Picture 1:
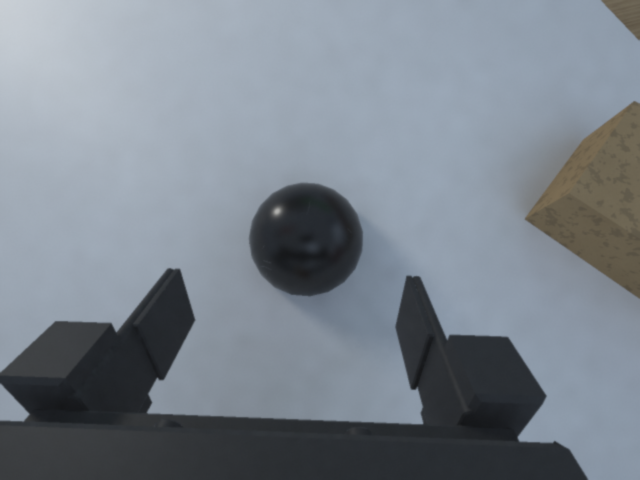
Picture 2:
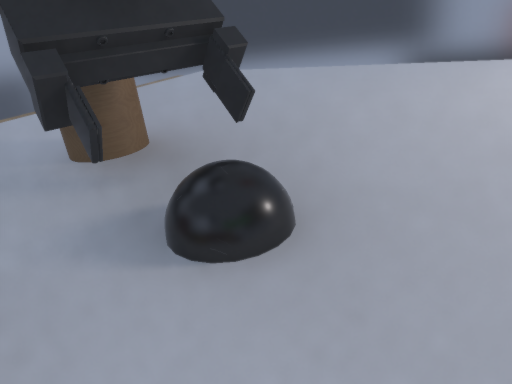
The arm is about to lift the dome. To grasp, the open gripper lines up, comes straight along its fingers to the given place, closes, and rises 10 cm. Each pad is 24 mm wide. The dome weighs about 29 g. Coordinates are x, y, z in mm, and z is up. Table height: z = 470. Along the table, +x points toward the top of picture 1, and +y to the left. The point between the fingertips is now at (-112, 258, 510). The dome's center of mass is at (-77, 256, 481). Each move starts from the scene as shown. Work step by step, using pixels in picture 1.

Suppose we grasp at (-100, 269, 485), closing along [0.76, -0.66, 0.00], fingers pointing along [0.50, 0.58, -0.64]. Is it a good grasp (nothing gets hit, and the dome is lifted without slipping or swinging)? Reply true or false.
Open fingertips: (212, 346) and (327, 221)
Their height above the table: 15 mm
Way in: a finger hits the dome at (351, 237).
Answer: false

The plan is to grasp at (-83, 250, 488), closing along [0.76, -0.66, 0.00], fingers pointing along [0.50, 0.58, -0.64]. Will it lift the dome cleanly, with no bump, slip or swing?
Open fingertips: (262, 302) and (369, 185)
Their height above the table: 18 mm
Way in: clear.
The fingers overlap it by 10 mm from their tips.
They meet a corner or a slope.
That's too steep for friction to hold.
Answer: No
